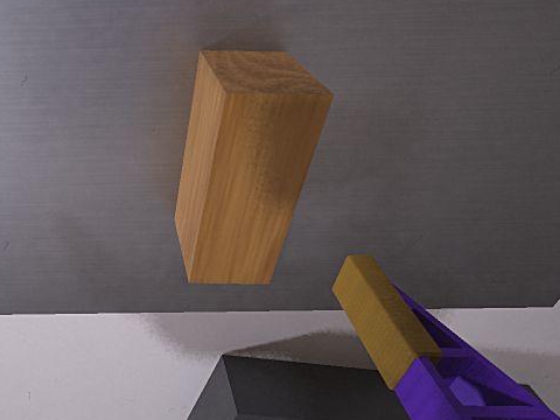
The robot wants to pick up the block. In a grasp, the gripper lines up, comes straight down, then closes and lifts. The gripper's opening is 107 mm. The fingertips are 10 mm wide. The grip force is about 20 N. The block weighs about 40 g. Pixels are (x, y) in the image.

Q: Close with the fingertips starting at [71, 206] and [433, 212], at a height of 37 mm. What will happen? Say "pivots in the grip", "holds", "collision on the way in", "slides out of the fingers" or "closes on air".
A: closes on air
